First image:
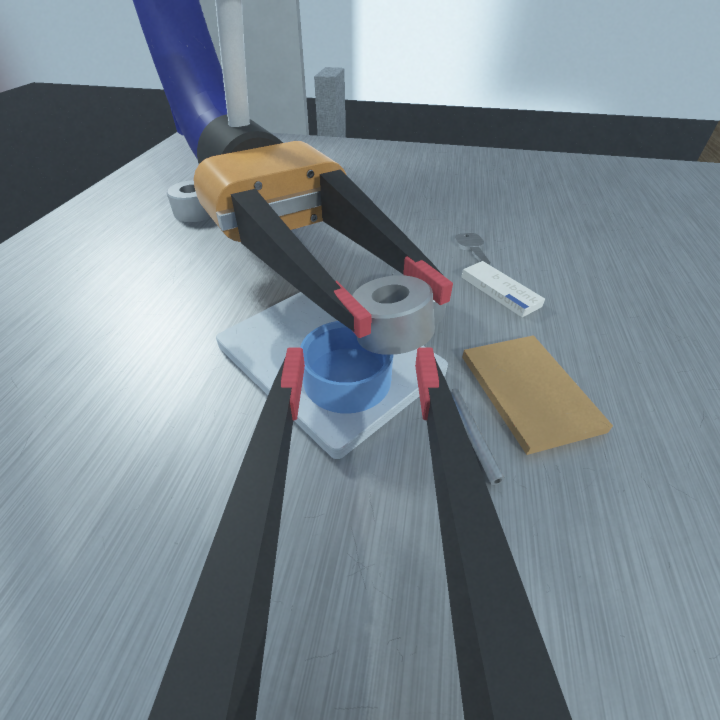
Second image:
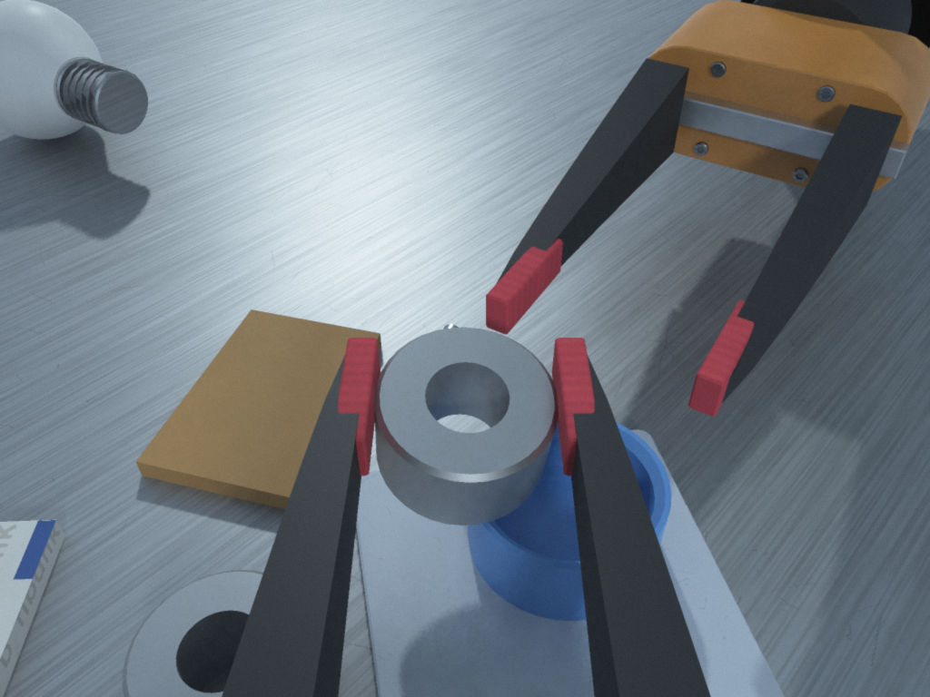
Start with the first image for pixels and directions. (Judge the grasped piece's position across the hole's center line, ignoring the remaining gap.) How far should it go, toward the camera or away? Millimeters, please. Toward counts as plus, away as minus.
+9 mm
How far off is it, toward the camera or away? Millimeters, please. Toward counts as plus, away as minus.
-9 mm
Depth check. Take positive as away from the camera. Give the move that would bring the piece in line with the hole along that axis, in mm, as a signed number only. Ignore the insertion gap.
-9
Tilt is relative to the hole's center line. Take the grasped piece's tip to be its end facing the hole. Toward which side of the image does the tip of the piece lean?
Right
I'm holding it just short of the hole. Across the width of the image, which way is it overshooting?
To the right.
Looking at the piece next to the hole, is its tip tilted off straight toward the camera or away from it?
Its tip is tilted off toward the camera.
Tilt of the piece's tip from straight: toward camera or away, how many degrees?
Toward, 7°
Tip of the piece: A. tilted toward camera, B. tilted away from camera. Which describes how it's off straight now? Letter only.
A
